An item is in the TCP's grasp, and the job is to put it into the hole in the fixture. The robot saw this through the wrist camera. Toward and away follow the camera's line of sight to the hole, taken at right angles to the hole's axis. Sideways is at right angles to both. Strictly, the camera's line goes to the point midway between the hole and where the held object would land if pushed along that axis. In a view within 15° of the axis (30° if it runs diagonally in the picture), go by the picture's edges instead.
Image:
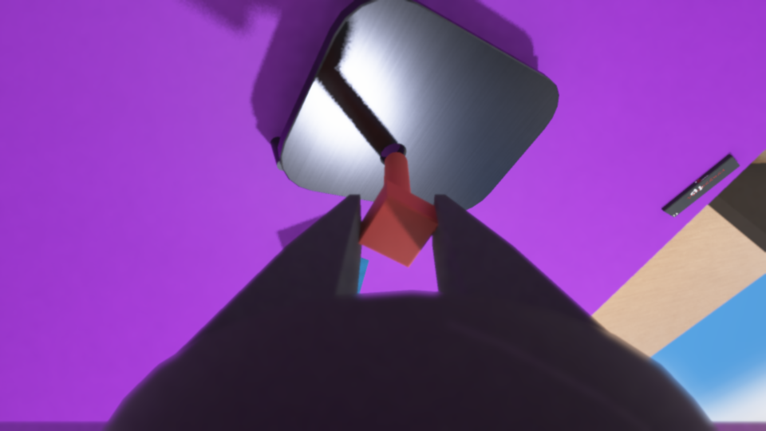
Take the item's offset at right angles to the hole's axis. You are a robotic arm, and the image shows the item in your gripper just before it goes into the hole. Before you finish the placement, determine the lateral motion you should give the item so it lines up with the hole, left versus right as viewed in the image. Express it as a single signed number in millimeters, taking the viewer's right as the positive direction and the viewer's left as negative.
+1 mm
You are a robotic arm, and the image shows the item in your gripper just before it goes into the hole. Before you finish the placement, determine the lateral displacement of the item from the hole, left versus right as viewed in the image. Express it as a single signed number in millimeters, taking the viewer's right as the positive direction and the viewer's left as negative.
-1 mm
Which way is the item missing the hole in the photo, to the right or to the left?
It's missing it to the left.
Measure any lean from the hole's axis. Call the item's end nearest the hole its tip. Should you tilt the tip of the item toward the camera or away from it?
toward
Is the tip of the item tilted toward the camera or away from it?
away
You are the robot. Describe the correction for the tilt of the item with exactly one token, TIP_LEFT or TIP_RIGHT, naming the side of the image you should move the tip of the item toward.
TIP_LEFT
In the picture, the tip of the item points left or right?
right
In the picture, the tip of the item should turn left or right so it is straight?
left
